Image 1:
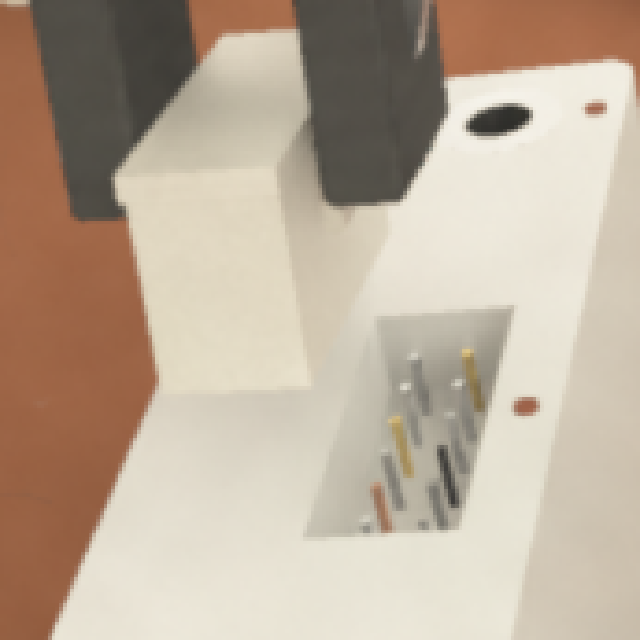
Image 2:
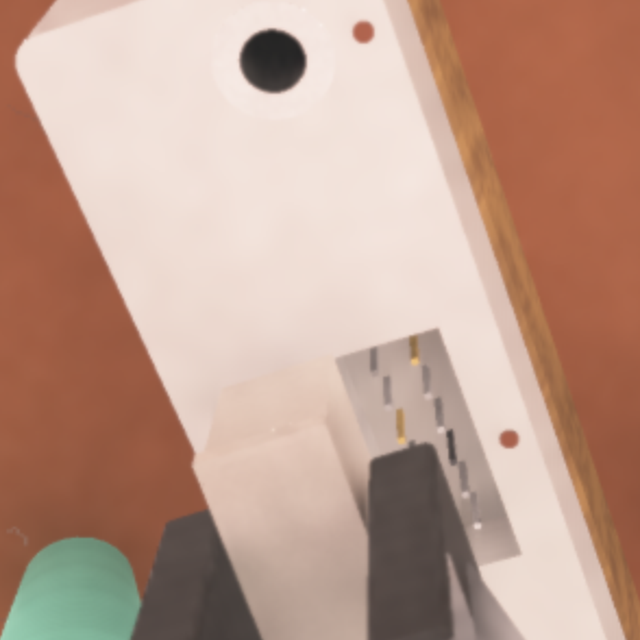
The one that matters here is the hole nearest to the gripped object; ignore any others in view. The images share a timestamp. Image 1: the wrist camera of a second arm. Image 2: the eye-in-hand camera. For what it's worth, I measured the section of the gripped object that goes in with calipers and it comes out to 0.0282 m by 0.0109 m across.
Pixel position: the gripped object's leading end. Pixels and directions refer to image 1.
[282, 312]
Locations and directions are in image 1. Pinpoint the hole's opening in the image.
[413, 416]
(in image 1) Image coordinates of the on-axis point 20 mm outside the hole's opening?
[356, 185]
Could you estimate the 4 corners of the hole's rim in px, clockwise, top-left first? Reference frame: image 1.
[374, 317], [515, 305], [459, 529], [302, 539]
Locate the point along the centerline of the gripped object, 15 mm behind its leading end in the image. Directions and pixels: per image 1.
[251, 123]
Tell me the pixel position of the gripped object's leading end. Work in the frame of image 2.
[327, 500]
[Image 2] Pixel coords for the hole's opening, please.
[428, 460]
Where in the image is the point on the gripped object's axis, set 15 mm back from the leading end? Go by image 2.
[320, 587]
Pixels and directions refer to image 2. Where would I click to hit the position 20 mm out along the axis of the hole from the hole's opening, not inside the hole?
[438, 598]
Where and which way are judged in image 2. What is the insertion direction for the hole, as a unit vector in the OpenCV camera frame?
[0.01, -0.38, 0.92]
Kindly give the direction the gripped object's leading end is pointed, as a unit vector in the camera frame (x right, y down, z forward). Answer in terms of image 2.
[0.02, -0.23, 0.97]
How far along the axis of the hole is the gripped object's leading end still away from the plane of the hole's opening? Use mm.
7.6 mm
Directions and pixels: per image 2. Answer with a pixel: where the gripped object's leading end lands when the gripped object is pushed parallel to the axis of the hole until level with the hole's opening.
[329, 453]
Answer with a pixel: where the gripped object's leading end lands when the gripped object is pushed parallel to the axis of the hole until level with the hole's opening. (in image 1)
[305, 395]
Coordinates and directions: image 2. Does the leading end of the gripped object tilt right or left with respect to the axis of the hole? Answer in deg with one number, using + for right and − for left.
0
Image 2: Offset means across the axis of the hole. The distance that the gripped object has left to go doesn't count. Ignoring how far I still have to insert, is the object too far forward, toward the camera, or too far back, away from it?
It's too far forward.
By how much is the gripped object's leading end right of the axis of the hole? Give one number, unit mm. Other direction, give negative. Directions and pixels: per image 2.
-10.0
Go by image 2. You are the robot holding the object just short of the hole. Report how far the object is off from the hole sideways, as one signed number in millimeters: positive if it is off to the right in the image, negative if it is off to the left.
-10.0 mm
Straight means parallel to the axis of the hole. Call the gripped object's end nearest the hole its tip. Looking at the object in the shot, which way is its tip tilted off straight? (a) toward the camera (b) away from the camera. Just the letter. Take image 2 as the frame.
b
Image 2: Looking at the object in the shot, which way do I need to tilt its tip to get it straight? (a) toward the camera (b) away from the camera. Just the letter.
a
